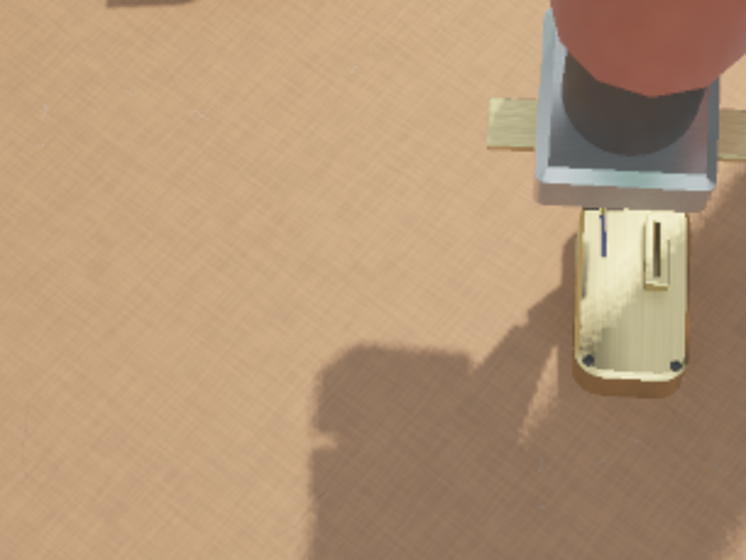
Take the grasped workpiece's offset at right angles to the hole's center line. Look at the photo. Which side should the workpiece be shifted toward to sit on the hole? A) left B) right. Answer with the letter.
B
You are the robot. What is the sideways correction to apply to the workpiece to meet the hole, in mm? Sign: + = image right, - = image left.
+21.1 mm
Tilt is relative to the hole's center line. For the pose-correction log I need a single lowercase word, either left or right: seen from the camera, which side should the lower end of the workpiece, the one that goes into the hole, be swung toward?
left
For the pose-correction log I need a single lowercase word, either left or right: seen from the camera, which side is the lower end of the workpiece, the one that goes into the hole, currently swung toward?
right
